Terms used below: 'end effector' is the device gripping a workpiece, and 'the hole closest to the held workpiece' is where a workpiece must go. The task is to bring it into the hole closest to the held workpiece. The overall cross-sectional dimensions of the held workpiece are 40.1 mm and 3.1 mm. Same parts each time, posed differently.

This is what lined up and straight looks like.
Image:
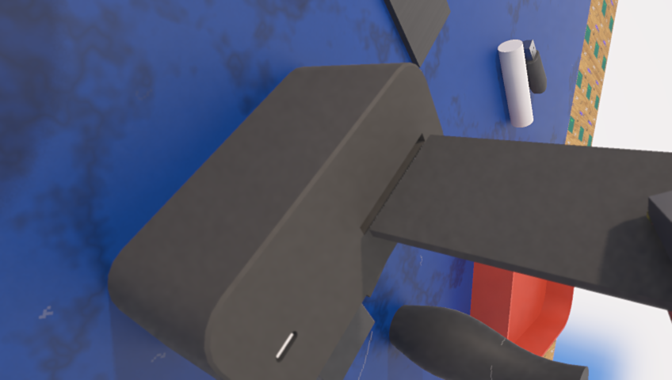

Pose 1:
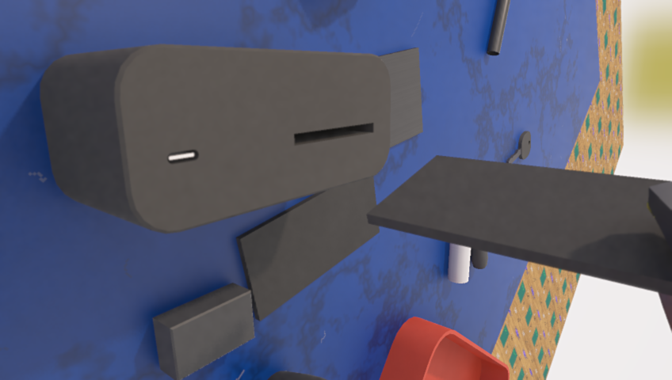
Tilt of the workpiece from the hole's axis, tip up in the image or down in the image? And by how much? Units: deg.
0 degrees

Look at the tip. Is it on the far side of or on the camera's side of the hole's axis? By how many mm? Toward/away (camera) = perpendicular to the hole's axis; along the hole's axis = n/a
2.5 mm to the far side
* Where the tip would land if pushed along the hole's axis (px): (337, 175)
